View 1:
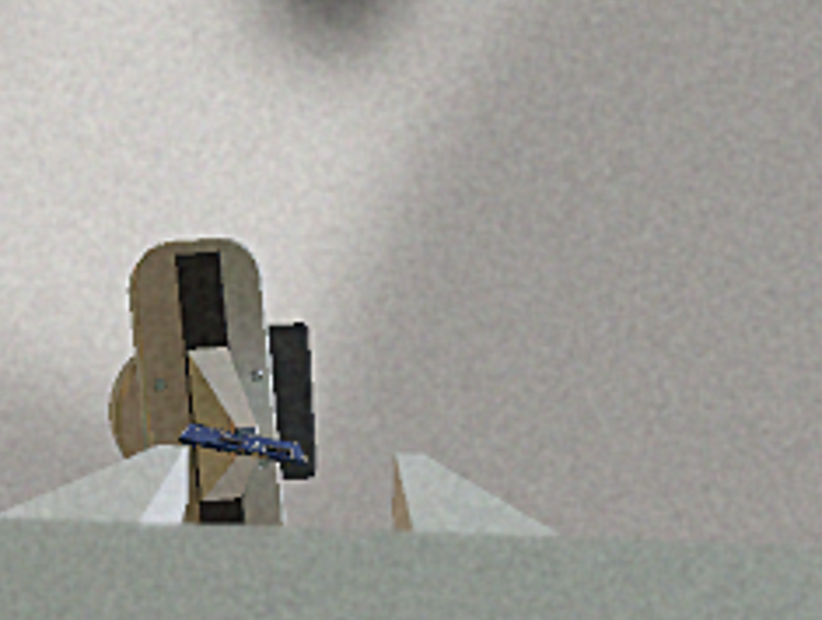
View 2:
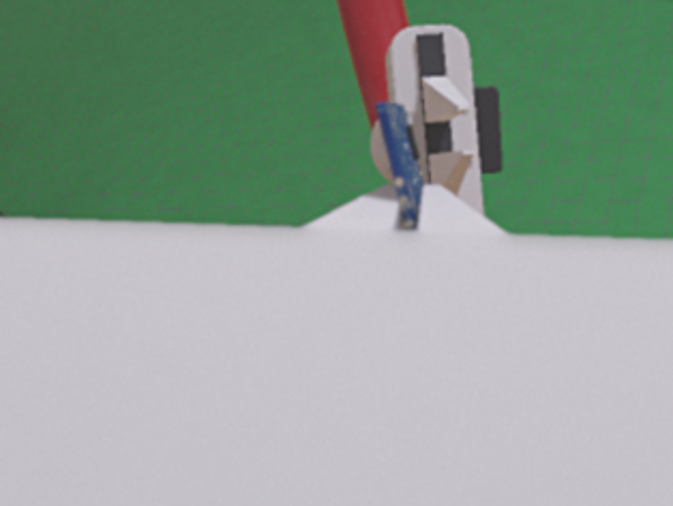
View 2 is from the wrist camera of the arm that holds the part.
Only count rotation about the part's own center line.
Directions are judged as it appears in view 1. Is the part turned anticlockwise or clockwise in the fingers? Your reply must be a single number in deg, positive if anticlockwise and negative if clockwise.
-16
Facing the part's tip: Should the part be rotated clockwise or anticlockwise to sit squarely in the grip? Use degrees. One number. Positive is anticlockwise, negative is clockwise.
16
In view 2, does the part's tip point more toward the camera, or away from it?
Away
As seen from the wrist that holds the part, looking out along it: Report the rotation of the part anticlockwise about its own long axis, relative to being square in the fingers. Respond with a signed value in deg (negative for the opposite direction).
16
